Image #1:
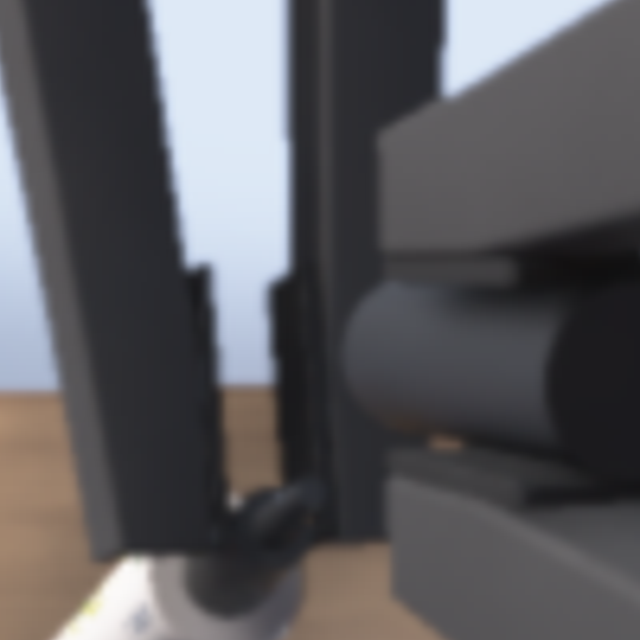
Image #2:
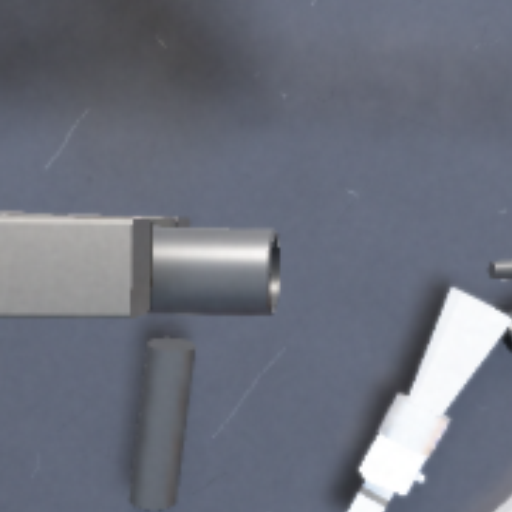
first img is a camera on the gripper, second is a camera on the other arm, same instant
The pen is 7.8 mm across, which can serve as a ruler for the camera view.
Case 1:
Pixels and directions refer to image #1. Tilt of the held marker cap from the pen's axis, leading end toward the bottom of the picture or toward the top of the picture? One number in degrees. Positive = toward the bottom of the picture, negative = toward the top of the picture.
-21
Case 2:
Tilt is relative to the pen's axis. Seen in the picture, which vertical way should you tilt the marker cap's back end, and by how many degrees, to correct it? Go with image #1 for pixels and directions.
Up, 21°
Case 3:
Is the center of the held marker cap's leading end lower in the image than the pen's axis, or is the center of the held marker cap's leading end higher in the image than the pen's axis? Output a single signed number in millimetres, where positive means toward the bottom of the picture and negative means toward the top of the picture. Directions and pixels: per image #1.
-1.5
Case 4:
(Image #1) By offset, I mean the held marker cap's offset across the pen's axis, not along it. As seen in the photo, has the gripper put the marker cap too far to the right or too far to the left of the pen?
It has put it too far to the left.
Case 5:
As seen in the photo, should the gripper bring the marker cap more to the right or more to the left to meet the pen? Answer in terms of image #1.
It should bring it more to the right.
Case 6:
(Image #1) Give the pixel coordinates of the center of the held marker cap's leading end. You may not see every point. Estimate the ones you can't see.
[415, 354]
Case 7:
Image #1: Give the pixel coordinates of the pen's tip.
[311, 491]
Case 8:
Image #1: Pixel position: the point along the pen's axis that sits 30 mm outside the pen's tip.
[432, 372]
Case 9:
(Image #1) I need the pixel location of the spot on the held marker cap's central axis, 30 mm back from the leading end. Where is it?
[580, 375]
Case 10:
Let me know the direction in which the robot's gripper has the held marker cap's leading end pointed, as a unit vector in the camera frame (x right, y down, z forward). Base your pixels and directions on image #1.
[-0.31, -0.01, 0.95]
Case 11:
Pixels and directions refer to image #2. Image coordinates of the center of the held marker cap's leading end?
[275, 272]
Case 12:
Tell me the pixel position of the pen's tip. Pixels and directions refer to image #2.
[491, 270]
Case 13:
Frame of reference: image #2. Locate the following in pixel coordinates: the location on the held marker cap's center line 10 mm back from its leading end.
[189, 271]
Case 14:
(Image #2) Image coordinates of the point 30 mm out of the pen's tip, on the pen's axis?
[265, 277]
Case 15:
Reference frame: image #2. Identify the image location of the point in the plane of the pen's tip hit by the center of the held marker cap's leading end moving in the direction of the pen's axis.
[496, 265]
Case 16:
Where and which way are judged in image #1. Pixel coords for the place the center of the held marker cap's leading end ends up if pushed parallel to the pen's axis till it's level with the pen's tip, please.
[300, 472]
